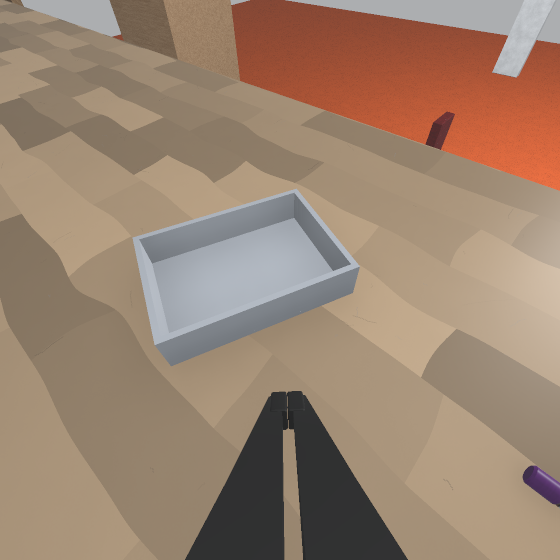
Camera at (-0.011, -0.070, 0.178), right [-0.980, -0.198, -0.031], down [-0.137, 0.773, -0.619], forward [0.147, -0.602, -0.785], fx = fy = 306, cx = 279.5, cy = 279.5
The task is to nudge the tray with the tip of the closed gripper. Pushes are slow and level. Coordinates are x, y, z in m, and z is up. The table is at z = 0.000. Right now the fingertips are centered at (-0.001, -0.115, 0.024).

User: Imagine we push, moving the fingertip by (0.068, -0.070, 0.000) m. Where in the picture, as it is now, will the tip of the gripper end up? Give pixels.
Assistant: (204, 272)

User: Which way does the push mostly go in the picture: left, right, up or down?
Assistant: up

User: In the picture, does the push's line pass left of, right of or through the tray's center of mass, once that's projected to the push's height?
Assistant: Left of it

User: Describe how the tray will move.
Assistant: It slides, and turns clockwise by about 25° (seen from above).

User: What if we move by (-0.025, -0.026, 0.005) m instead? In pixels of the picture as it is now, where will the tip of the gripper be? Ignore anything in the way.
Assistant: (344, 355)

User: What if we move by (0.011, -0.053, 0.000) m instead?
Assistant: (284, 307)

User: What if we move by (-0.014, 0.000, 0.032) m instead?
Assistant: (321, 382)

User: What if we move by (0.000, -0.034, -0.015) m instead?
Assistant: (297, 350)

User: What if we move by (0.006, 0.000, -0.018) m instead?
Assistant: (275, 408)
